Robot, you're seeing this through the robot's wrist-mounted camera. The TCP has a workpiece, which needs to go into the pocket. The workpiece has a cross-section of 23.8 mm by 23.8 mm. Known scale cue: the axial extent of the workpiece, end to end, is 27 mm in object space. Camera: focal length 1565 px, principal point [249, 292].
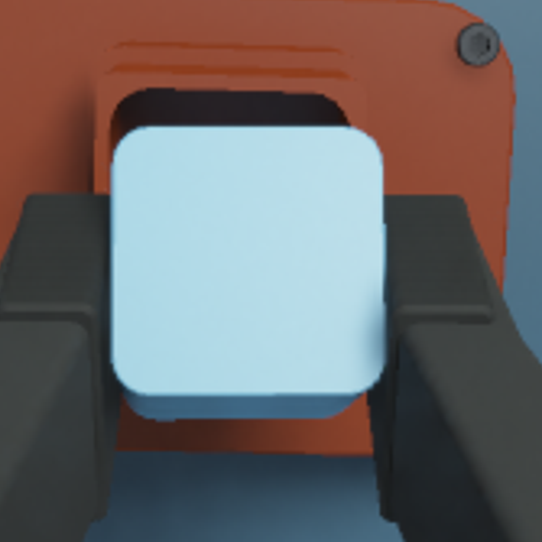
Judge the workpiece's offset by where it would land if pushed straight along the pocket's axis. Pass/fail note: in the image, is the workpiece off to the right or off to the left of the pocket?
Off to the right
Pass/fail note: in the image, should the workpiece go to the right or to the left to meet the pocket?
To the left
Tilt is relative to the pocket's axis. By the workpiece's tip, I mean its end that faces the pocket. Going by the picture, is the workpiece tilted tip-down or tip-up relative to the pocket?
tip-down
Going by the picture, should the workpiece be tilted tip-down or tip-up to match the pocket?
tip-up
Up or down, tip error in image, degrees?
Down 21°
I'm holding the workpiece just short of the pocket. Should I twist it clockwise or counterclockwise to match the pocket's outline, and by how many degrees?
Clockwise, 2 degrees.
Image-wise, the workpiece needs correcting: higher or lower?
Higher
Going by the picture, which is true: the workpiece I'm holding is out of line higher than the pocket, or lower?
lower
